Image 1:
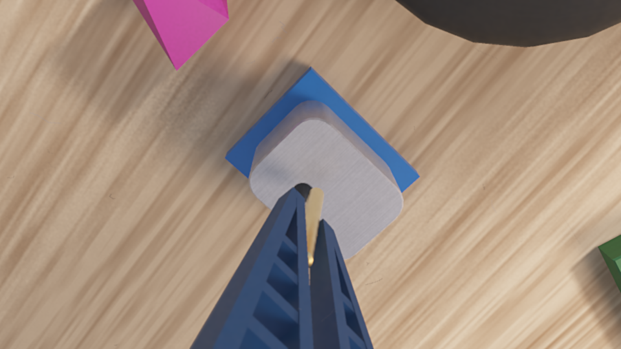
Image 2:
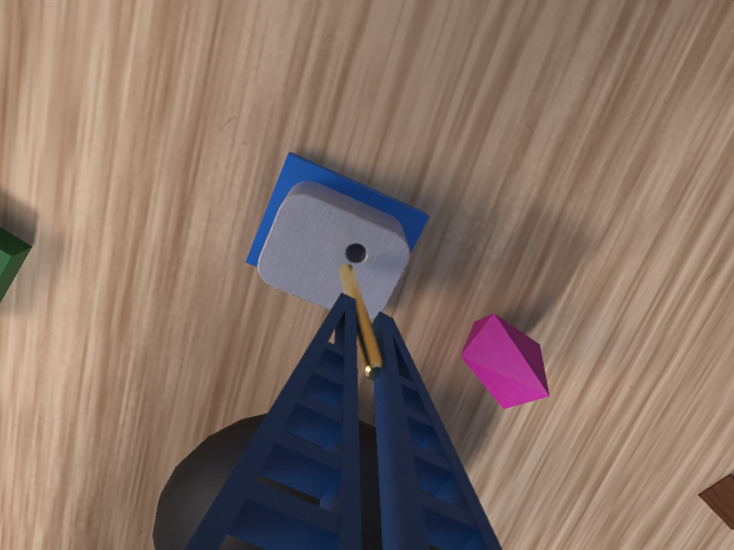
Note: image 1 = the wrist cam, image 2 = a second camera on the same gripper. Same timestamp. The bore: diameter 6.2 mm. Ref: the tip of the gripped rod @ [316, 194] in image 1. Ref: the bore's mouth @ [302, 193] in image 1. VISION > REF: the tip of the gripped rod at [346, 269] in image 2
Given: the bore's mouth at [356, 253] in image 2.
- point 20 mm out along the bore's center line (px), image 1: [303, 222]
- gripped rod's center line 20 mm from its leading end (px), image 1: [311, 215]
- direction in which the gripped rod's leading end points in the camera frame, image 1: [0.07, -0.22, 0.97]
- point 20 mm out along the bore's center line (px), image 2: [356, 277]
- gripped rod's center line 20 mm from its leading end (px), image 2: [355, 302]
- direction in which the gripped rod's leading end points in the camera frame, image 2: [-0.16, -0.43, 0.89]
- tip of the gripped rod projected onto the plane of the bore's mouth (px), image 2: [346, 263]
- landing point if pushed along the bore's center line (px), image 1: [315, 187]
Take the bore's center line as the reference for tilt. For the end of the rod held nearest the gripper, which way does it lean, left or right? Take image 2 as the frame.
right
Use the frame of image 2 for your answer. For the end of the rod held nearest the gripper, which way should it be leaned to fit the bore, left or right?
left
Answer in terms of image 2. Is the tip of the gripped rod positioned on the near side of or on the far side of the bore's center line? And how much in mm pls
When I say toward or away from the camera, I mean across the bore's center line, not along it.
far side, 3 mm
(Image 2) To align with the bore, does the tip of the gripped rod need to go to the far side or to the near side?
near side
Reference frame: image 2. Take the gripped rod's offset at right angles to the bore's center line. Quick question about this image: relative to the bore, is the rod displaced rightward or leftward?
It's displaced leftward.
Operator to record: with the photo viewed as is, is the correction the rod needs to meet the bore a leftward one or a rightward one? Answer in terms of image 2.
Rightward
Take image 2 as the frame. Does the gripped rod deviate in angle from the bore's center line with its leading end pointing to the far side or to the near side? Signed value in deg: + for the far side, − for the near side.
-5
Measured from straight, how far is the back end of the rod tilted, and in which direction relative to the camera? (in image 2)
5°, away from the camera
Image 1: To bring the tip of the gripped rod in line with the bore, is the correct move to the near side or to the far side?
far side
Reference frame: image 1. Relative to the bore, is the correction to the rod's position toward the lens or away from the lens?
Away from the lens
